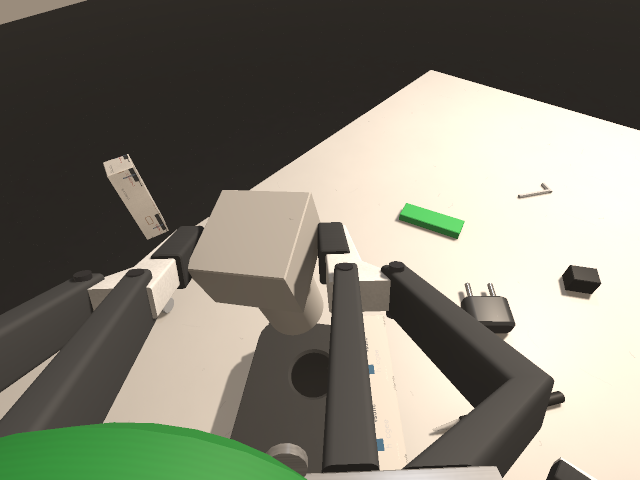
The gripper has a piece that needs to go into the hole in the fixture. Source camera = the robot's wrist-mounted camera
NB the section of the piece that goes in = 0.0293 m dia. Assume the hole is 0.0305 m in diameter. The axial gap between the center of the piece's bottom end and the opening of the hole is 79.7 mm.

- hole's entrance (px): [313, 373]
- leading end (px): [295, 307]
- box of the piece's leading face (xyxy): [268, 282, 323, 335]
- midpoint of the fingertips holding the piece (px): [262, 238]
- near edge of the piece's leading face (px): [301, 333]
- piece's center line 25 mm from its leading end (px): [282, 284]
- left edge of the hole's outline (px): [291, 378]
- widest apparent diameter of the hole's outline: 46 px
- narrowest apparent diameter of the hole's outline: 44 px
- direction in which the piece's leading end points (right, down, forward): [0.19, 0.57, 0.80]
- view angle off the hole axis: 21 degrees
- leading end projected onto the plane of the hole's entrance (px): [308, 368]
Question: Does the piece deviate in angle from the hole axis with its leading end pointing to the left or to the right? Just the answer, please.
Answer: right
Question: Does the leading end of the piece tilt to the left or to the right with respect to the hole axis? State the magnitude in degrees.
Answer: 9 degrees right
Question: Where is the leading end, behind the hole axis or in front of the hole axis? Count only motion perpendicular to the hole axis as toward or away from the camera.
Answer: behind
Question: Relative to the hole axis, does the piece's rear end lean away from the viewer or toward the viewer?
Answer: toward
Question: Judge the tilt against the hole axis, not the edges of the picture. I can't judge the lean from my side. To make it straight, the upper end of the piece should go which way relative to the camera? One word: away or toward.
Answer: away
